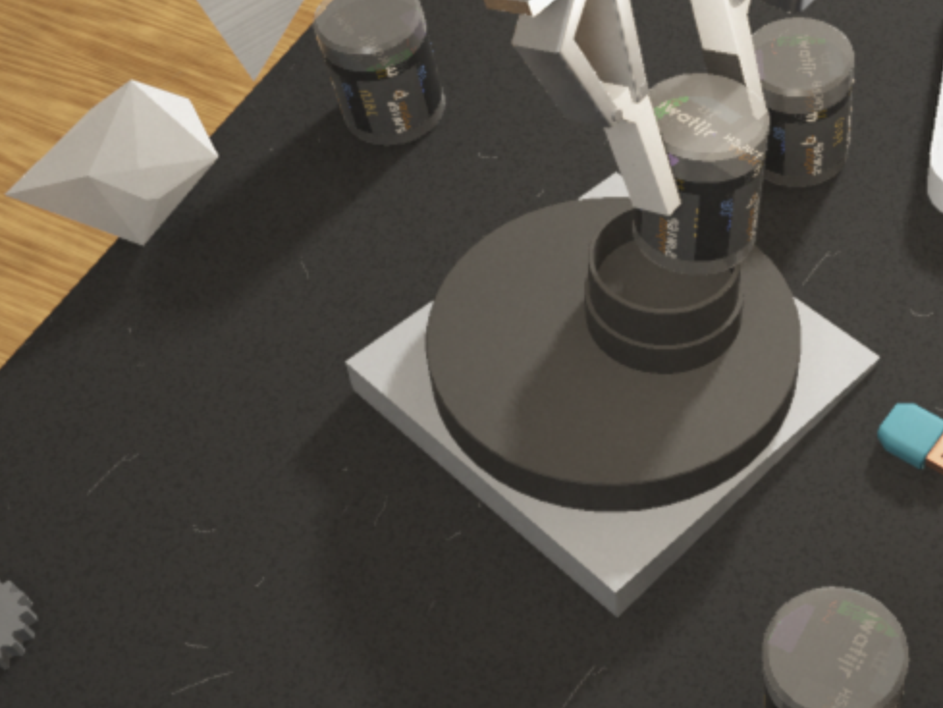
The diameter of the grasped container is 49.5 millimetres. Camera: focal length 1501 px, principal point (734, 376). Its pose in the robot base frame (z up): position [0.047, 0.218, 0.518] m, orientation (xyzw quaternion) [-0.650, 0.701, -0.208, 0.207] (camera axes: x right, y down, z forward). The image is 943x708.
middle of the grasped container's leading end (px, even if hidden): (693, 234)
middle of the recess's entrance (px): (664, 254)
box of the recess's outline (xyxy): [593, 203, 736, 308]
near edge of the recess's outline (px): (663, 308)
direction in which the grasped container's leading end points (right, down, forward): [-0.08, 0.65, 0.76]
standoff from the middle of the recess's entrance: 1.3 mm
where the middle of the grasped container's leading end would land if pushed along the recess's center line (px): (693, 236)
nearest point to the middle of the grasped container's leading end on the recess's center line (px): (664, 252)
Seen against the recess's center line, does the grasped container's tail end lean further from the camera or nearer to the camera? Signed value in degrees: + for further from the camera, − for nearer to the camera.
+2
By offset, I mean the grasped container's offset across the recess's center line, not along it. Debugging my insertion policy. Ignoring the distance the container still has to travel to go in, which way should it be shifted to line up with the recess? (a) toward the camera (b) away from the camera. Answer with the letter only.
a
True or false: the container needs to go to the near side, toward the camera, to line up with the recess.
True
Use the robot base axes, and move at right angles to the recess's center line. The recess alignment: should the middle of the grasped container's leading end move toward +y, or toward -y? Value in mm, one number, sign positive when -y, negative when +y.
-12.1
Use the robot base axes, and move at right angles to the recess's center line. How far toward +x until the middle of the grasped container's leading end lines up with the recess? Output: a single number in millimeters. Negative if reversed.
-9.5
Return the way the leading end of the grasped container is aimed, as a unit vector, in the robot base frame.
[-0.10, 0.11, -0.99]
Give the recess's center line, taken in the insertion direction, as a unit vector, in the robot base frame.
[-0.07, 0.07, -1.00]
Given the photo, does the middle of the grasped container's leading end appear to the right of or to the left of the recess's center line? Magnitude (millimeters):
11.5 mm right
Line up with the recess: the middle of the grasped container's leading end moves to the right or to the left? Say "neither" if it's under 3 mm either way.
left
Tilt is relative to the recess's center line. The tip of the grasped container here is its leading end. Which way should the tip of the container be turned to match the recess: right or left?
Right
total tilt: 3°
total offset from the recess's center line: 15.4 mm
